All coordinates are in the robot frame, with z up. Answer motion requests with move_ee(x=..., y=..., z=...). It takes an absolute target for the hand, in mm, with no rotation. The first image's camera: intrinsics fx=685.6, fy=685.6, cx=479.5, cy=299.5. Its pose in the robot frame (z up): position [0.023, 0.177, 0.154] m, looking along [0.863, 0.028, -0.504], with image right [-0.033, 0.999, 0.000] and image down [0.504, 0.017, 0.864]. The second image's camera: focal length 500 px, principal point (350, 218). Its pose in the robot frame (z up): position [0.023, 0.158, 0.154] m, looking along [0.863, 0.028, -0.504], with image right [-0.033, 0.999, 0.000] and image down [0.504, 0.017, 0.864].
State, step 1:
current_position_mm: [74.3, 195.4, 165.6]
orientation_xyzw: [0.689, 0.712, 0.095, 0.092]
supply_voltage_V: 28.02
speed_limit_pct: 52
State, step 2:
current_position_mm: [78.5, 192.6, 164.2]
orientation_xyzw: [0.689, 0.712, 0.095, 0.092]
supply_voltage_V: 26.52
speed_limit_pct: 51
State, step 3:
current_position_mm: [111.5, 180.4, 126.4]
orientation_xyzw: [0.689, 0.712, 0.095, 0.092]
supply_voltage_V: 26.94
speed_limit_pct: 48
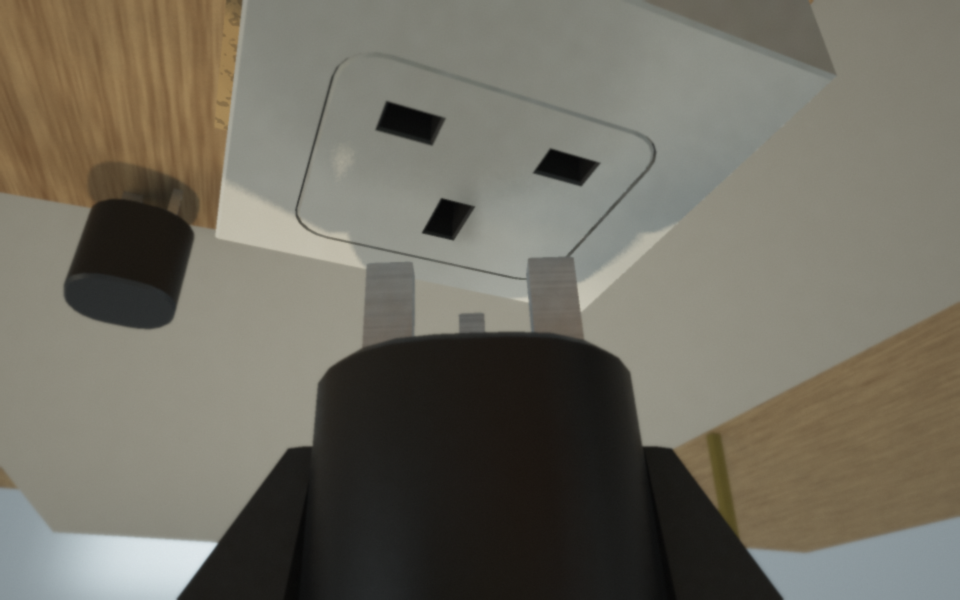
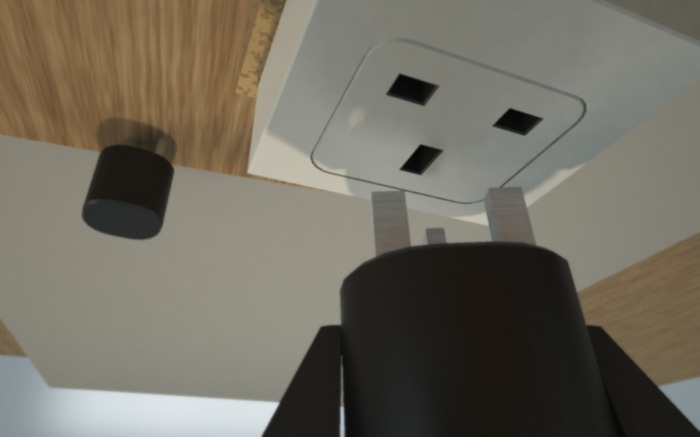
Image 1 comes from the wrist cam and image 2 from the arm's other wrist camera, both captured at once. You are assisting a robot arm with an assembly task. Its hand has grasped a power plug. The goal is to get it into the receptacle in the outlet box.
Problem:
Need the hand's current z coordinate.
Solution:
126.4 mm
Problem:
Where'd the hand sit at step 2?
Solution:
[78.5, 192.6, 164.2]
